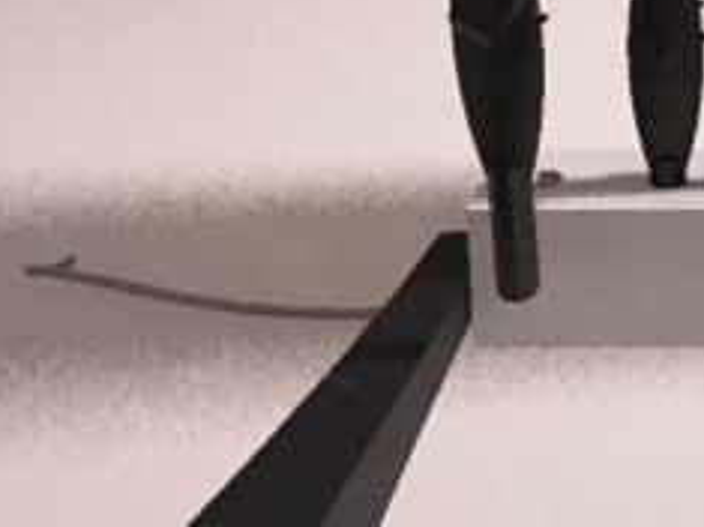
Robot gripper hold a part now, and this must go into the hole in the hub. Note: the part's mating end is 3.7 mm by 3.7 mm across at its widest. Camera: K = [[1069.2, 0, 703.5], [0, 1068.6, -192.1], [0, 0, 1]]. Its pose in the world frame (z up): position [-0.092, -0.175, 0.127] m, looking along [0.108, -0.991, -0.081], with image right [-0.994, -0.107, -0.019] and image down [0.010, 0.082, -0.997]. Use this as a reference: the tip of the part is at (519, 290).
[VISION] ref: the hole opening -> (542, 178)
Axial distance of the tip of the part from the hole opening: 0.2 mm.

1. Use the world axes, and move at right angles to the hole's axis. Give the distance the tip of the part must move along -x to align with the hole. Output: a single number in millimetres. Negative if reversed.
-3.3
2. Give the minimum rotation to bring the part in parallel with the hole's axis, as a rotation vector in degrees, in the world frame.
[0, -2, 0]
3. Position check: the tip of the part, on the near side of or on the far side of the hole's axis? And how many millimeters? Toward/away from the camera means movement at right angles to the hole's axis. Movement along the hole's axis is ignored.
Near side, 21.2 mm
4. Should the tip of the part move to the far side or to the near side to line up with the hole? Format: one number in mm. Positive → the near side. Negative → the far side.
-21.2
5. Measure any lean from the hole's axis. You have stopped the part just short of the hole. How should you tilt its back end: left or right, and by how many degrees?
Right, 2°
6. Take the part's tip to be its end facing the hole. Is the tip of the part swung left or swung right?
It's swung right.
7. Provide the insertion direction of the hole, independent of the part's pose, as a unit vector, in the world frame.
[0.01, -0.07, -1.00]
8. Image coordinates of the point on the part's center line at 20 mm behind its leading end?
(501, 85)
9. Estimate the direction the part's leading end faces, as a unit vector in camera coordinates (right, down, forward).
[0.05, 0.99, 0.15]
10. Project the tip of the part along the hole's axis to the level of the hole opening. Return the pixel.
(519, 293)
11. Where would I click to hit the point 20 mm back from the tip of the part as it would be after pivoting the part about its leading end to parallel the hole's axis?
(510, 85)
